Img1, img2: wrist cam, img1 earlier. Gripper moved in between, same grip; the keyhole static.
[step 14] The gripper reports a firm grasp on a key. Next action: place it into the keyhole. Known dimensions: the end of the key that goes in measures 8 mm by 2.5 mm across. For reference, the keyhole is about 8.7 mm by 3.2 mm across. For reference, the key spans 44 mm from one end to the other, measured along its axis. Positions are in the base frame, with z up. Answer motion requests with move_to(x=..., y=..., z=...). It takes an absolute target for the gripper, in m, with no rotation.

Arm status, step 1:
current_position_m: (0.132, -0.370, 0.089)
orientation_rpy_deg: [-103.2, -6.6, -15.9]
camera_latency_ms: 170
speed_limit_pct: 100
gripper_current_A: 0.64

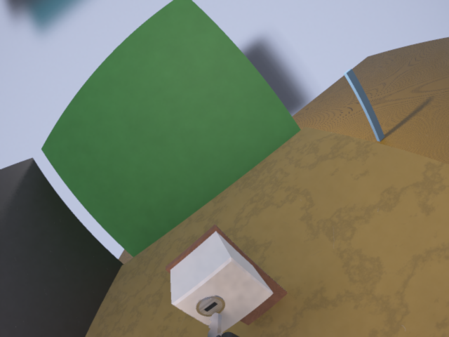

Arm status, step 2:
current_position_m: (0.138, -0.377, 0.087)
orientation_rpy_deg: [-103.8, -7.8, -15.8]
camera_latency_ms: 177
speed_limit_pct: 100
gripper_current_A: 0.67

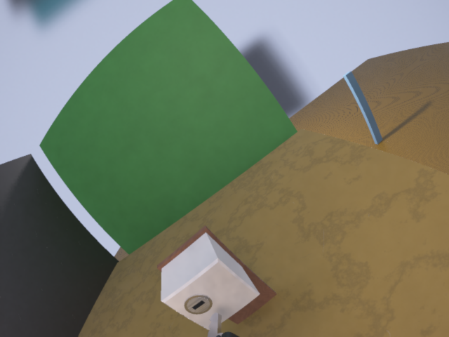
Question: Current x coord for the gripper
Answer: 0.138
